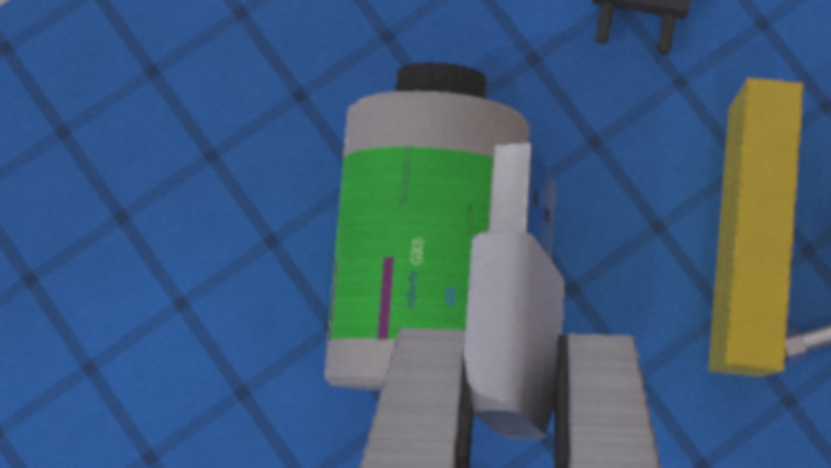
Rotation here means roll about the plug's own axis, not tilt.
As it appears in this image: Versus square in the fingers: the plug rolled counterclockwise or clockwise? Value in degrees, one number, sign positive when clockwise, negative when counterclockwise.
-16.4

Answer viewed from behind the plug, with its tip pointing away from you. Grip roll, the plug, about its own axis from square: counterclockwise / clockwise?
Counterclockwise
